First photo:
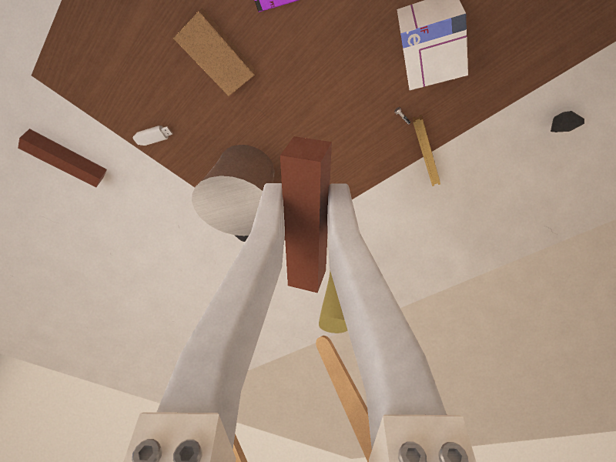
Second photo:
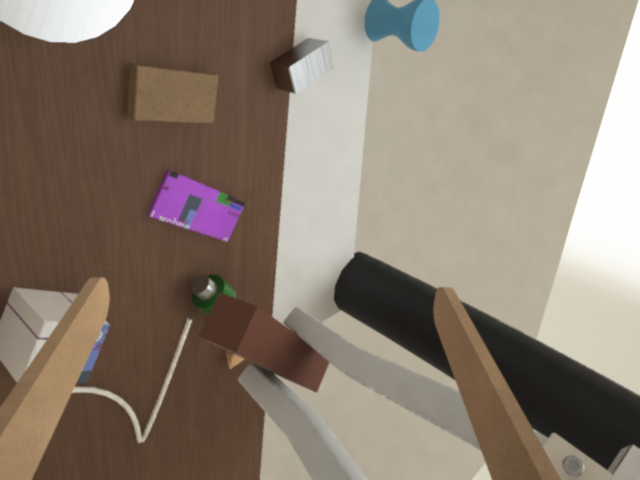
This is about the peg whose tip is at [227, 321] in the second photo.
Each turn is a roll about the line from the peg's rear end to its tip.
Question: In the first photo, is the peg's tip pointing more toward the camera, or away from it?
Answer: away

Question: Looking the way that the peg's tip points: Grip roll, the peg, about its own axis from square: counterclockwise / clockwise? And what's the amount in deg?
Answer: 17° clockwise

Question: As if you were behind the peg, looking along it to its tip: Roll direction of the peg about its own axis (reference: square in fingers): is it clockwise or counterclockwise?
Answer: clockwise

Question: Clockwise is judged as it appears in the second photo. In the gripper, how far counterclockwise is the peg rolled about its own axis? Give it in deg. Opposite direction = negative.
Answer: 17
